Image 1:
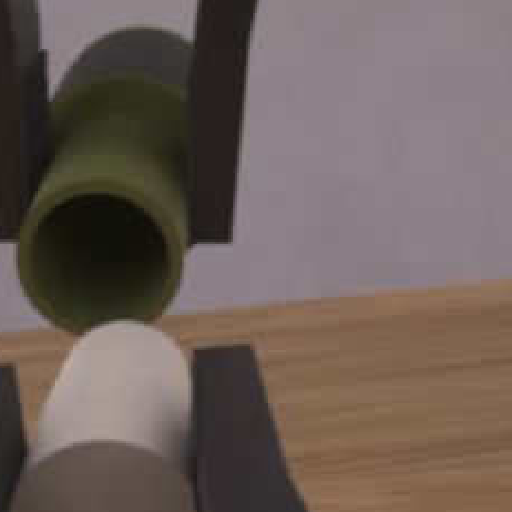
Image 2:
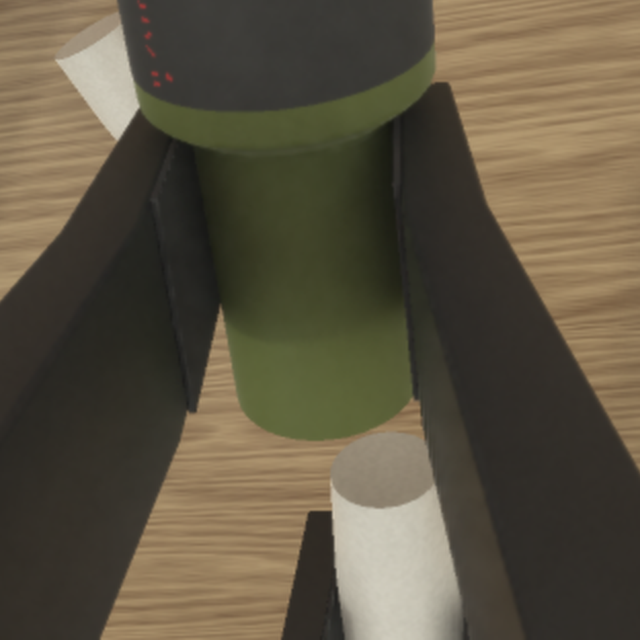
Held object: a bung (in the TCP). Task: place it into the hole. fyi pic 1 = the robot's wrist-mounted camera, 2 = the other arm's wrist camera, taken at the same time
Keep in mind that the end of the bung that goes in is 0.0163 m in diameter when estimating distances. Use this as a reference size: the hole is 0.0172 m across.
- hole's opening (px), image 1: (98, 261)

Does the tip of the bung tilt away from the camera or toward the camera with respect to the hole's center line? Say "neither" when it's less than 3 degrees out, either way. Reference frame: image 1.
neither
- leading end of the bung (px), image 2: (385, 468)
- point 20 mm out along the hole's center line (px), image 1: (80, 323)
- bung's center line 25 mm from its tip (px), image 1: (111, 490)
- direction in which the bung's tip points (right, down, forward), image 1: [0.05, -0.37, 0.93]

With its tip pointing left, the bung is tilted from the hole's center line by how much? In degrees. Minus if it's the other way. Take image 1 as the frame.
1
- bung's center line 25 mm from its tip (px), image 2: (406, 616)
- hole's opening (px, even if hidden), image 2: (327, 379)
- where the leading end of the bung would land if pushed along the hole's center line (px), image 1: (138, 314)

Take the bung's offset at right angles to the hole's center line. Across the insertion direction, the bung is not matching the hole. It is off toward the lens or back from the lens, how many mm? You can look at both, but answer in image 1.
Back from the lens, 6 mm.

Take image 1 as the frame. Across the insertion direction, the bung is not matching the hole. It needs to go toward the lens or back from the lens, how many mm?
Toward the lens, 6 mm.

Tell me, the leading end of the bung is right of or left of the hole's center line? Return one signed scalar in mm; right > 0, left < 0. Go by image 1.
6
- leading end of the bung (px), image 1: (126, 379)
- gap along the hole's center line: 19 mm
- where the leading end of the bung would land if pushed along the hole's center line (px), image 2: (370, 340)
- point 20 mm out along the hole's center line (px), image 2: (346, 515)
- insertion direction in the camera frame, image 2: [-0.11, -0.89, -0.43]

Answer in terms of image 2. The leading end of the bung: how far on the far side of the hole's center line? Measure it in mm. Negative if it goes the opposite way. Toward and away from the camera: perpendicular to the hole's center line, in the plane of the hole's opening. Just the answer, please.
6
